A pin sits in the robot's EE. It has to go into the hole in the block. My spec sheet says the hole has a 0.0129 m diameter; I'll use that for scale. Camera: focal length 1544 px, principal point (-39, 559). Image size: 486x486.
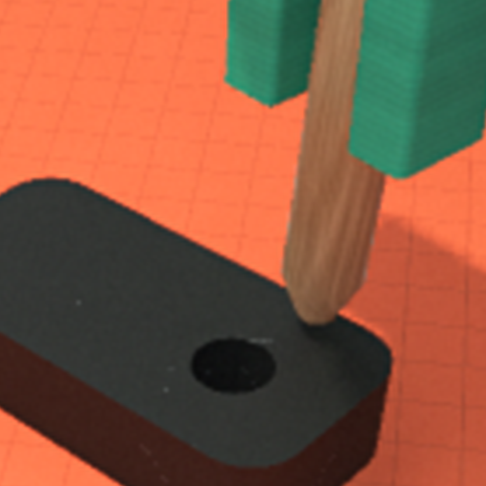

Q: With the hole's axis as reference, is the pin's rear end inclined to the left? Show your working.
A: Tip at (316, 311)
30 mm back along its center line: (346, 146)
If it were straight, that would be at (338, 141)
The difference has a component of 7.4 px to the right
At about 7.34 px/mm, that's 7.4 / 7.34 = 1.0 mm
Its rear end leans asin(1.0 / 30) = 2° that way, so its tip points to the left
Answer: no
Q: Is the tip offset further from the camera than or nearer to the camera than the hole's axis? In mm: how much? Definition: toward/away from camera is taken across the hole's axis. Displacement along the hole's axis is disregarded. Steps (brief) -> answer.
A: Tip at (316, 311), hole at (232, 365)
Gap along the axis ≈ 1.4 mm
Pushed straight in, it lands at (315, 318)
Its miss has a component of 53.8 px further from the camera
Scale that way ≈ 4.23 px/mm
Offset = 53.8 / 4.23 = 12.7 mm
Answer: 12.7 mm further
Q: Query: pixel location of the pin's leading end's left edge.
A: (296, 309)
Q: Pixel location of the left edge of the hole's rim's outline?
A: (190, 362)
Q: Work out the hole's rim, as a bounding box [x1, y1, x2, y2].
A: [189, 338, 276, 394]
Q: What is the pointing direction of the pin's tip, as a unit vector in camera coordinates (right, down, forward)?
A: [0.04, 0.64, 0.76]
